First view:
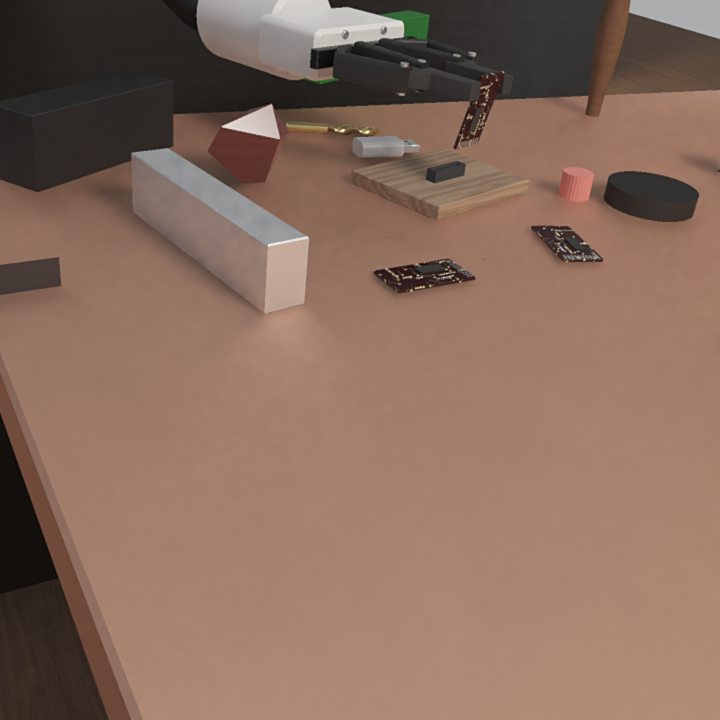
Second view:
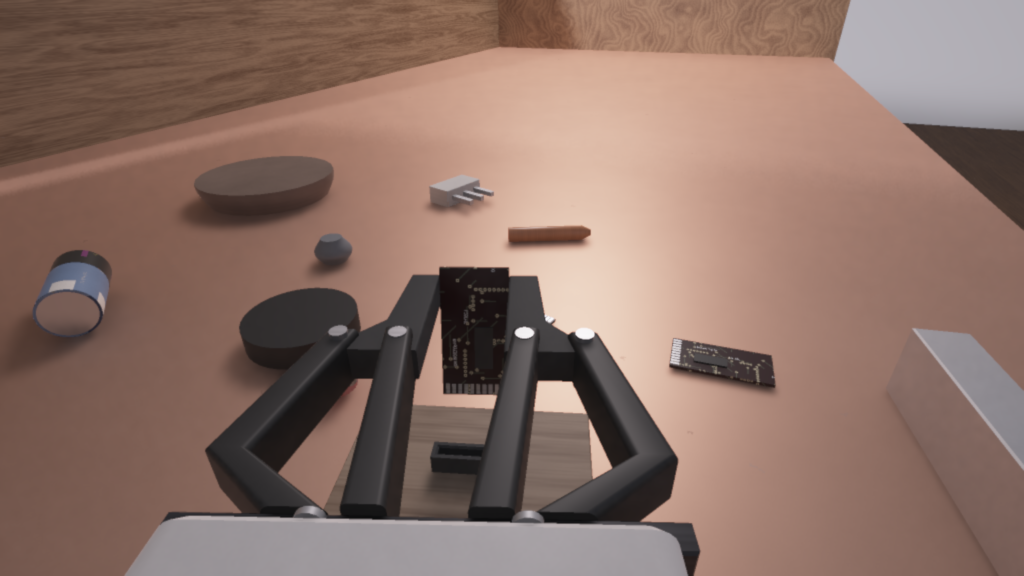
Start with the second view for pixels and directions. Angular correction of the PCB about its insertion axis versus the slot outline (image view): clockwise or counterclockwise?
clockwise
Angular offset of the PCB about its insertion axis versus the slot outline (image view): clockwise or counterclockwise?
counterclockwise
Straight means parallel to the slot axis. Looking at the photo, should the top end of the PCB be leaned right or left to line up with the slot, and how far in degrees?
Left, 2°
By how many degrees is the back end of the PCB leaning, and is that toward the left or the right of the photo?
2°, toward the right.
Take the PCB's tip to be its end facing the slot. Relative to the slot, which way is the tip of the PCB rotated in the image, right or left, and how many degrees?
Left, 2 degrees
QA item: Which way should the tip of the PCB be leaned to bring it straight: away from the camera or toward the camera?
The tip should be leaned 13° away from the camera.
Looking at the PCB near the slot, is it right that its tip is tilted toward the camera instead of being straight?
Yes
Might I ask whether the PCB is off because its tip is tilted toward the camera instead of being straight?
Yes
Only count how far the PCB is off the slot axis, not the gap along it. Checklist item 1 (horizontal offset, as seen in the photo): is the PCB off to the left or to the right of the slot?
Right
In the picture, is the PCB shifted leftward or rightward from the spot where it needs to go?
It's shifted rightward.
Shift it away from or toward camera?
Toward
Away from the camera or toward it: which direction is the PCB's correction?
Toward the camera.
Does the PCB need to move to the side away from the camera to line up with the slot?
No
